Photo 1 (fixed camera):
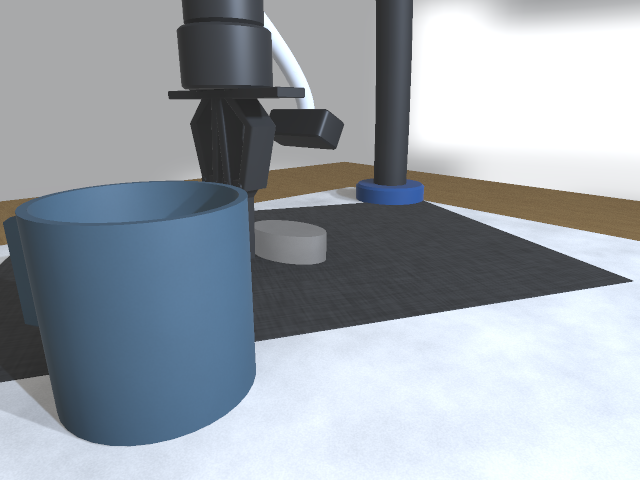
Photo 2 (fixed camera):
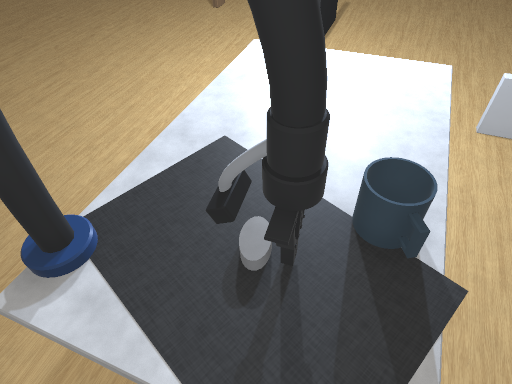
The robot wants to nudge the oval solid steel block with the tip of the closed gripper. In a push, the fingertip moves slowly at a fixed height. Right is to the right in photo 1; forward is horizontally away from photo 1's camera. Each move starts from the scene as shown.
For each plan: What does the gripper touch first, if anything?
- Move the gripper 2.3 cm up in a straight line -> Nothing
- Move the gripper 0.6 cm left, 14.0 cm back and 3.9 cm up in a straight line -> The mug
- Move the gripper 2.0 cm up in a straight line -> Nothing
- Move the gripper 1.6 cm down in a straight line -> The table
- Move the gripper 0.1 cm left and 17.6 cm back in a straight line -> The mug
